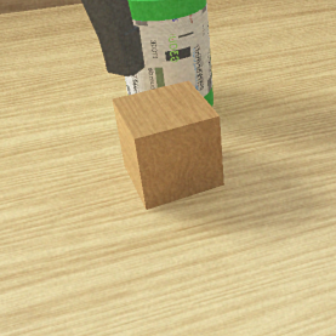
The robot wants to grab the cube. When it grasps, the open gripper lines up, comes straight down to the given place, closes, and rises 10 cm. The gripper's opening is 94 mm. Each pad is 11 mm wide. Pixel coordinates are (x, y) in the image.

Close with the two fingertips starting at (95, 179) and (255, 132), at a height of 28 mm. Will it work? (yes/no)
yes
